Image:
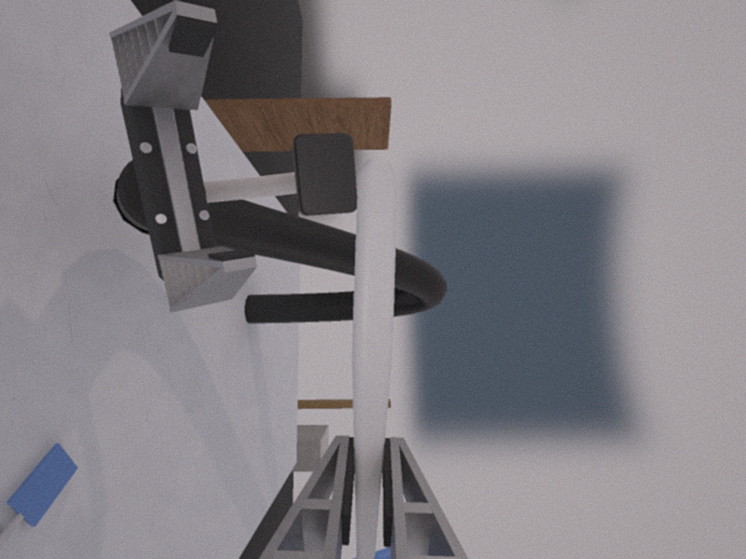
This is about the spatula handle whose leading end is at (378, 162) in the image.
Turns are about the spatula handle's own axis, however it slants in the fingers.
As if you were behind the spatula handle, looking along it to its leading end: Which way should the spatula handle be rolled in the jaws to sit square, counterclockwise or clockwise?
Counterclockwise

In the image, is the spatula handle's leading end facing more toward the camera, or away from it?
Away

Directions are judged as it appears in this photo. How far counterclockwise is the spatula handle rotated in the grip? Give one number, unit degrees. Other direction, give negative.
-26

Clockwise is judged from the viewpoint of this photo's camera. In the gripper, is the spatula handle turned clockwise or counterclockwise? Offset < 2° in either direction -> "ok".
Clockwise
